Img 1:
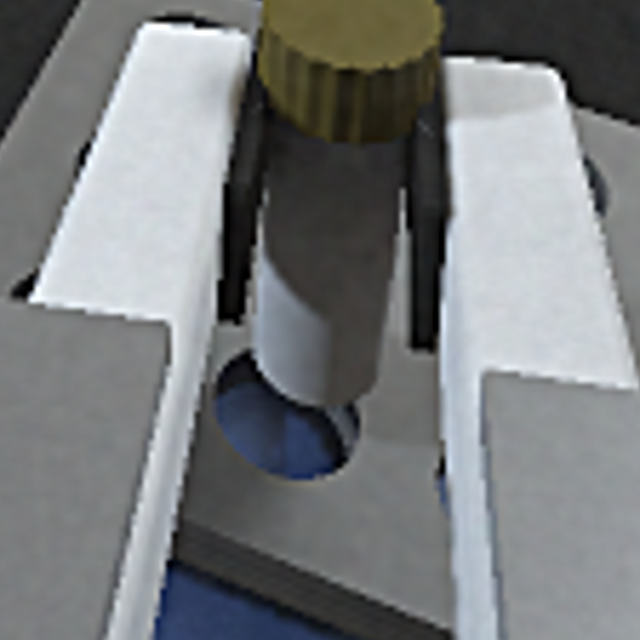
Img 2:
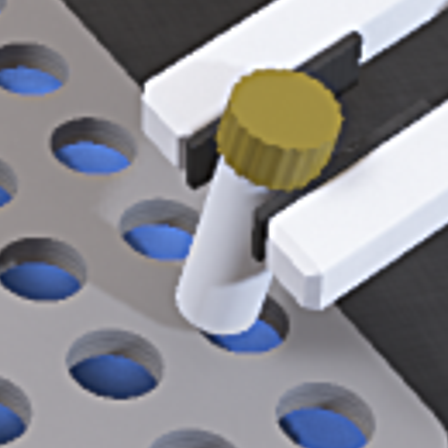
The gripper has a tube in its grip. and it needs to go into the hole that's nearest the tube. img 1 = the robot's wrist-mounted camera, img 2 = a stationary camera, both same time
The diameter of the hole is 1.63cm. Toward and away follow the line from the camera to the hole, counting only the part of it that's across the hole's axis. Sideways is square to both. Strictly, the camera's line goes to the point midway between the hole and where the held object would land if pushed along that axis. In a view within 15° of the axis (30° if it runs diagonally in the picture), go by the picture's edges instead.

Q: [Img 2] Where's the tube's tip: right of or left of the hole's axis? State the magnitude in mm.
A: left, 4.7 mm

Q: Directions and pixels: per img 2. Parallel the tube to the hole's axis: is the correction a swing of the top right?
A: no

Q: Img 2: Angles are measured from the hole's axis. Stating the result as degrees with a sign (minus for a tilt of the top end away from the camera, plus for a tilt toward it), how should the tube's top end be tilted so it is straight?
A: -6°

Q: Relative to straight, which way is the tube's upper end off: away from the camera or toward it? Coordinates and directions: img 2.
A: Its upper end is off toward the camera.

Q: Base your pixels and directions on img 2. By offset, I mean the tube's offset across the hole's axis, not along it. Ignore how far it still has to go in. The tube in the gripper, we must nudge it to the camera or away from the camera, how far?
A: Away from the camera, 1.8 mm.

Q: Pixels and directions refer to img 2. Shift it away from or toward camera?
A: Away

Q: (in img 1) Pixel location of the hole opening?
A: (286, 410)

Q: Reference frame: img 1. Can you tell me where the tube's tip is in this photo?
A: (316, 358)

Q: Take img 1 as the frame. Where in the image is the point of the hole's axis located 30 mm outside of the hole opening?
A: (347, 214)

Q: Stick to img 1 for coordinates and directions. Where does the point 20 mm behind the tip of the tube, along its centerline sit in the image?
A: (330, 223)

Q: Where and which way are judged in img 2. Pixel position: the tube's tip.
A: (216, 305)

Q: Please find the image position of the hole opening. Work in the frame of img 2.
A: (241, 319)

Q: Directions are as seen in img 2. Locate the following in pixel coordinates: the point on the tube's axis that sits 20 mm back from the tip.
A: (243, 227)

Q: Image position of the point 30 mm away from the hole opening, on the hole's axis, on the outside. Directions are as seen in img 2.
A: (268, 186)

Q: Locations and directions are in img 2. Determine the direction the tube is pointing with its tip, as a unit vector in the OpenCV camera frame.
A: [-0.17, 0.67, 0.72]

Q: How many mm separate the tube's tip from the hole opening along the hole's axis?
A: 3.8 mm

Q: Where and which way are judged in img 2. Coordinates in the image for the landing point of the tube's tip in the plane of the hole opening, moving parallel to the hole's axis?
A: (213, 321)

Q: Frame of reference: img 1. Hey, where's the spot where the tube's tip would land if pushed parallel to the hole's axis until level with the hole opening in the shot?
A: (309, 381)

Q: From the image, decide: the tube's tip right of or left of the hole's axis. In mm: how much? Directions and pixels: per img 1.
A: right, 1.4 mm

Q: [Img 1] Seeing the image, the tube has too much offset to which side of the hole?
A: The right

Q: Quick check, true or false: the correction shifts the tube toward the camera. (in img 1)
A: True

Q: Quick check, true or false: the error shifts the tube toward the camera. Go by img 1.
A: False
